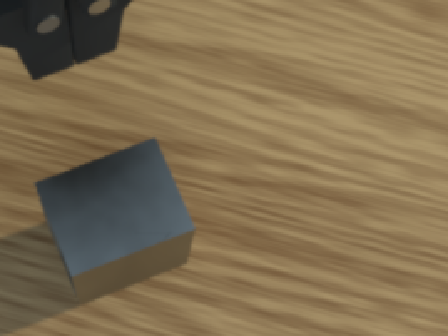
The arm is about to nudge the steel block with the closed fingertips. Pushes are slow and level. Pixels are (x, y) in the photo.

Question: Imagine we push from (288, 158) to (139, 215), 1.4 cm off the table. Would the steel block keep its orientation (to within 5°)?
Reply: Yes.
